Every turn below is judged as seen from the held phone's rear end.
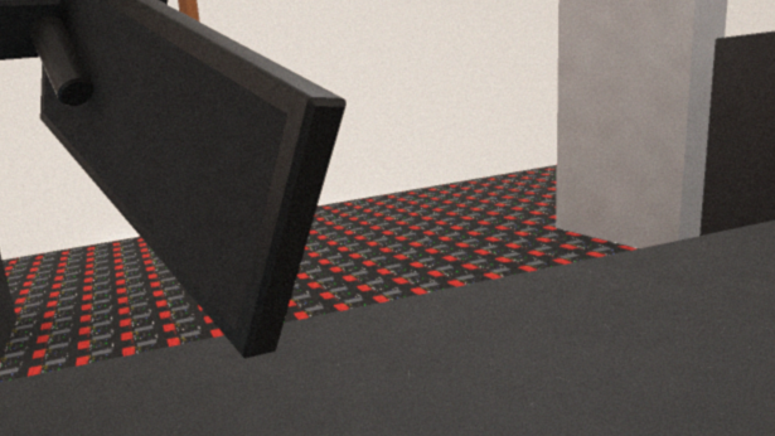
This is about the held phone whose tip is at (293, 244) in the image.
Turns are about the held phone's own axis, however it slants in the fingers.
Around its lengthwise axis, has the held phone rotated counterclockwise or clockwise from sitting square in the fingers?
counterclockwise
